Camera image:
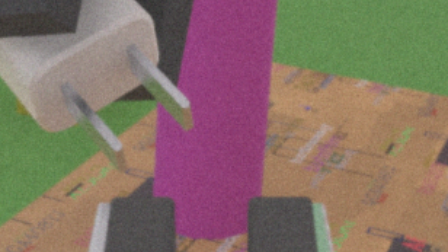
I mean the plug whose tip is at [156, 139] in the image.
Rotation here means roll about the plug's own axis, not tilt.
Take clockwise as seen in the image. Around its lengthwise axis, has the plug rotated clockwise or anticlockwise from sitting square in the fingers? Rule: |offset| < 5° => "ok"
Clockwise
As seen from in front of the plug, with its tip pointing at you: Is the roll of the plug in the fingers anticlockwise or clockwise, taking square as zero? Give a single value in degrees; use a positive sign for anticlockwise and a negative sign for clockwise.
-28
